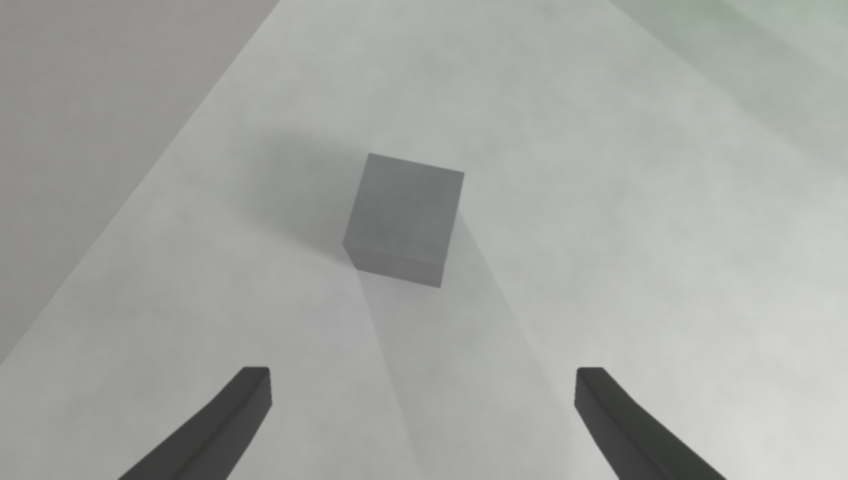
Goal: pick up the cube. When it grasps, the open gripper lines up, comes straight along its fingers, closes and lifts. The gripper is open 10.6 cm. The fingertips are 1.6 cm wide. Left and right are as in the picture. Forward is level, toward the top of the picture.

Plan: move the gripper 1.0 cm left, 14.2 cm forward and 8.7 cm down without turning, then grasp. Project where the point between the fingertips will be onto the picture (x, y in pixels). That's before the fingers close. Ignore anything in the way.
(406, 146)

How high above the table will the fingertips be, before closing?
5.3 cm

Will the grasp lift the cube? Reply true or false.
false
